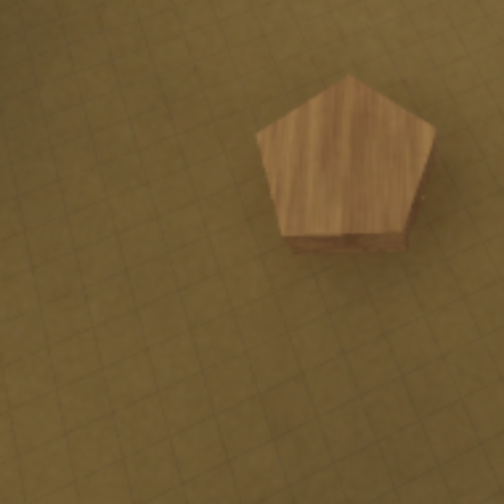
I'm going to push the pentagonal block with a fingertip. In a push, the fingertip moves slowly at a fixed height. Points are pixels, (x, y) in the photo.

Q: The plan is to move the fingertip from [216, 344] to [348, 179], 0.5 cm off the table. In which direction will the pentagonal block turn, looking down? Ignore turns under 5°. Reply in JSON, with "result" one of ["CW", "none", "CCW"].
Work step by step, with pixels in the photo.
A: In the photo, it goes mostly up.
The center of mass is at [349, 170].
The push's line passes through the center of mass.
Pushing up, through the center of mass, slides it with almost no turn.
Answer: {"result": "none"}
